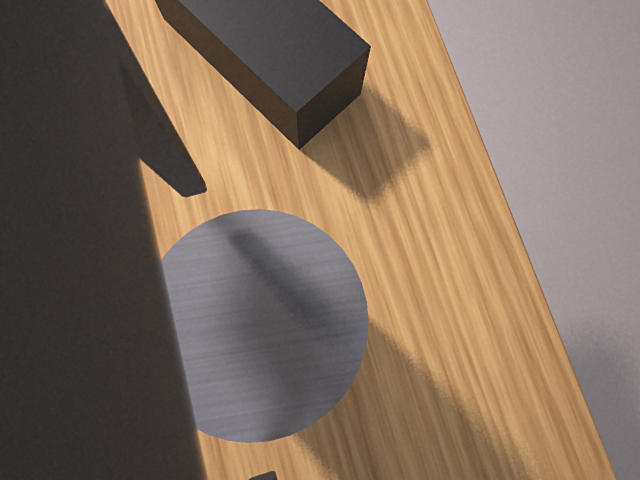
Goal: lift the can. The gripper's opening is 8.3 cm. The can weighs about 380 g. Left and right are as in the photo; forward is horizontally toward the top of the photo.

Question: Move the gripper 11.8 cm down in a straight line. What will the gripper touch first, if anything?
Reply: The can
